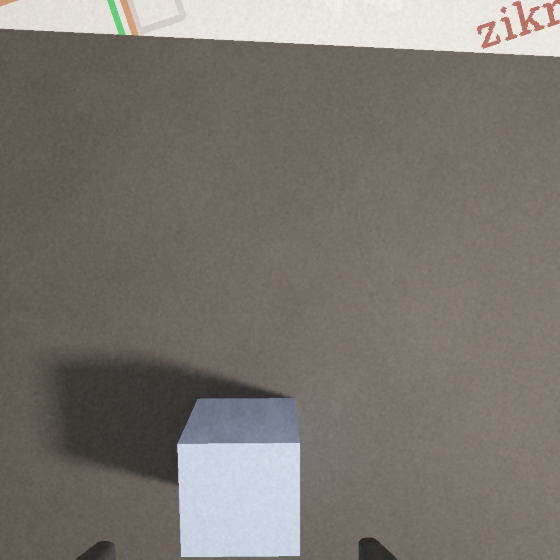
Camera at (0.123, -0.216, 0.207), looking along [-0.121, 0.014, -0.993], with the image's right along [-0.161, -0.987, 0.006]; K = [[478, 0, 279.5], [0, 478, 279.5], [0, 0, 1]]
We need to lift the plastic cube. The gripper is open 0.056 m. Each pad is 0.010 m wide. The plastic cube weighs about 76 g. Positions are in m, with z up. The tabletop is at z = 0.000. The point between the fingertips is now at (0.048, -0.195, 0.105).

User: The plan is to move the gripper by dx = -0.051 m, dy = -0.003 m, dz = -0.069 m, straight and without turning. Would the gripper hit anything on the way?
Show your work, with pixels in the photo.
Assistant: Path of the gripper's tip: (237, 557) to (282, 551)
Height above the table: 0.105 m to 0.036 m
After 0.076 m, a finger hits the plastic cube at (204, 556).
Answer: Yes
